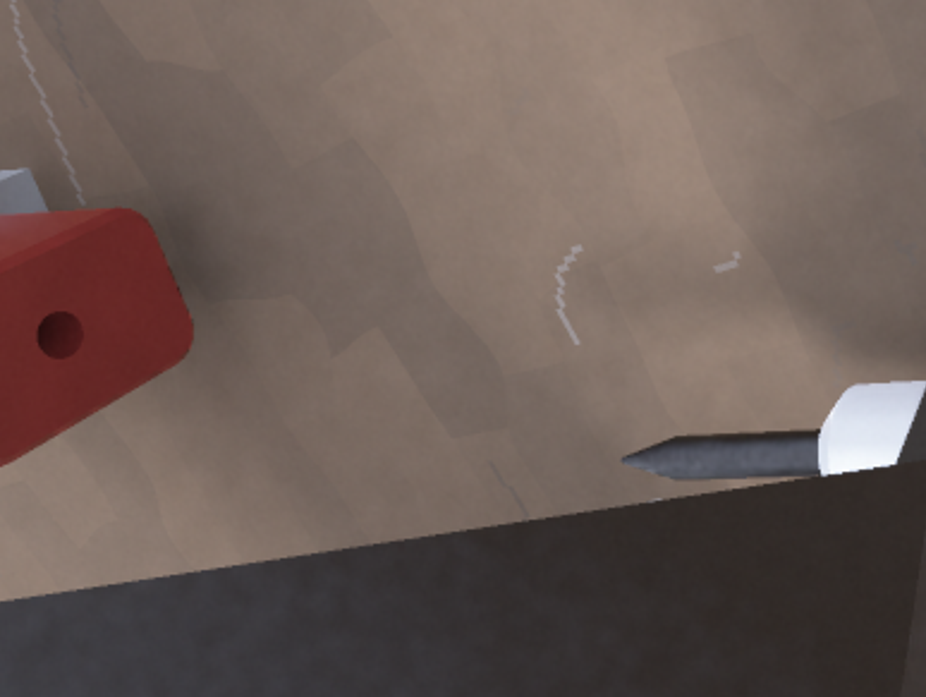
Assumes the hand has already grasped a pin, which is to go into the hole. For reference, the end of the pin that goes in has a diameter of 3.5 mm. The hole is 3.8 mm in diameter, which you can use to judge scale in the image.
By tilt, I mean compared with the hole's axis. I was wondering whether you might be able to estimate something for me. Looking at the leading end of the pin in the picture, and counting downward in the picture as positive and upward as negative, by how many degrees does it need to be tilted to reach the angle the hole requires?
-3°
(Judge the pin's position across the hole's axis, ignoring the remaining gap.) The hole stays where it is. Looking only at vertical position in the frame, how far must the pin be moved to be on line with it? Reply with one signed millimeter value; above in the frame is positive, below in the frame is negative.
+9.9 mm
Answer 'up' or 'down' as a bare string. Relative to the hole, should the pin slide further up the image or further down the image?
up
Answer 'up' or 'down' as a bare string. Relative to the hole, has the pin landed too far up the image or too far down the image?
down
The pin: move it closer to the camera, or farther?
Closer
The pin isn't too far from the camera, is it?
Yes, it is.
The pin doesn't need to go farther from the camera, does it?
No, it doesn't.
